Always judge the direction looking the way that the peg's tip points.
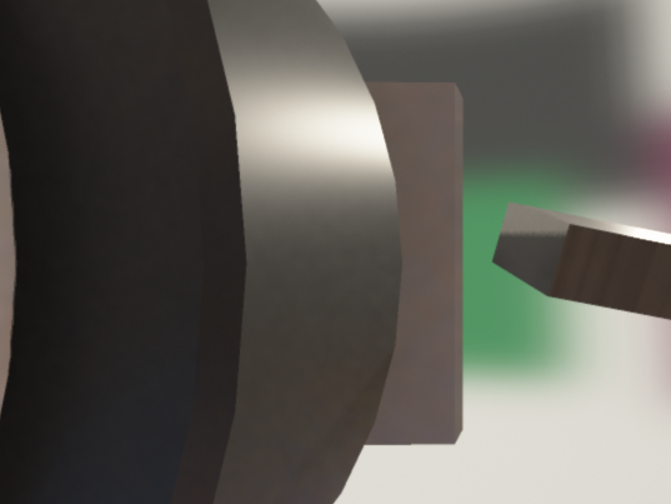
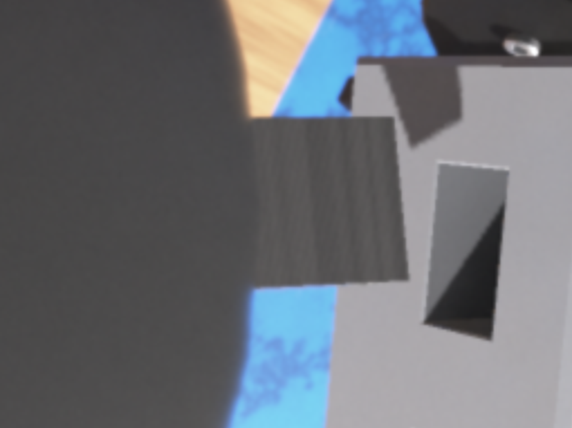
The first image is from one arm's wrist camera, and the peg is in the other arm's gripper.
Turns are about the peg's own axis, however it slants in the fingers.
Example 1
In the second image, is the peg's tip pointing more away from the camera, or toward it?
Away

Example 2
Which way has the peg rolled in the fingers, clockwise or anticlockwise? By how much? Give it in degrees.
6° anticlockwise
